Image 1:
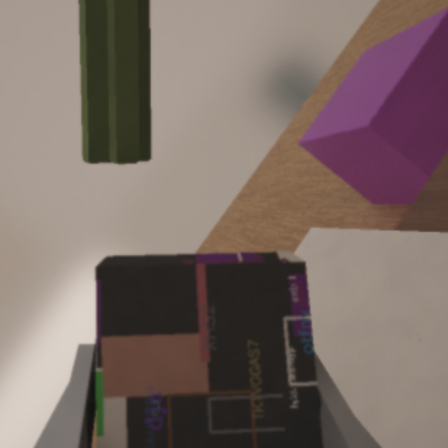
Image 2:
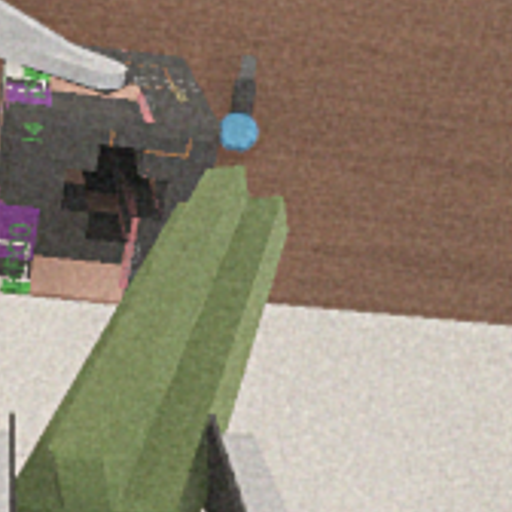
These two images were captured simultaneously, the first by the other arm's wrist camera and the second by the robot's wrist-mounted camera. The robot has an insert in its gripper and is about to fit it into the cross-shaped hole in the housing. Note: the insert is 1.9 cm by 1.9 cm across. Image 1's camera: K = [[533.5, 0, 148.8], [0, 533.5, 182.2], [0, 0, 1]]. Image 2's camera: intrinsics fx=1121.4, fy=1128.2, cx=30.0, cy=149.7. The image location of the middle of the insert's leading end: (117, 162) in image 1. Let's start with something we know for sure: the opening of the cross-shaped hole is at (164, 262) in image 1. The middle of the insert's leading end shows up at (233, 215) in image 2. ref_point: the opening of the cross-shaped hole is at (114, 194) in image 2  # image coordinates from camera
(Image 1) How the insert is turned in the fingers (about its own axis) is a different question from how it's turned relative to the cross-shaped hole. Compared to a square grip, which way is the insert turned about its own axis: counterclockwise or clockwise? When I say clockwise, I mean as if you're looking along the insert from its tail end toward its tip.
counterclockwise
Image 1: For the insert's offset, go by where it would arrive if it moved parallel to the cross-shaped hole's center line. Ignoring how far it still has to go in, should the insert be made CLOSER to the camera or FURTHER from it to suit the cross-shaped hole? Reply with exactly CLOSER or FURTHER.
CLOSER
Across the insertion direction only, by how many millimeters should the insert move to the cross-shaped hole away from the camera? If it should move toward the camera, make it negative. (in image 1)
-17 mm
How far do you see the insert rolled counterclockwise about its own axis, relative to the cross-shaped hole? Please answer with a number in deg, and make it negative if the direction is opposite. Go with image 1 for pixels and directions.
+18
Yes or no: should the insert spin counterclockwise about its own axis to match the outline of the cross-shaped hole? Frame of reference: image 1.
no
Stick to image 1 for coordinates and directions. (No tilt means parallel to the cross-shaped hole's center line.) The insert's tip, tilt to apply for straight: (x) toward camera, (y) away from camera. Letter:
x
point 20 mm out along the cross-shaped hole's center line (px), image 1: (161, 184)
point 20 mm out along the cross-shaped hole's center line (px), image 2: (123, 235)
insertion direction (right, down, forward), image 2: [-0.02, -0.35, 0.94]
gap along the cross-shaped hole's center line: 31 mm
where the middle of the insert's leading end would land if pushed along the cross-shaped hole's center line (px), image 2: (205, 155)
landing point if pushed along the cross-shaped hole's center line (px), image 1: (118, 268)
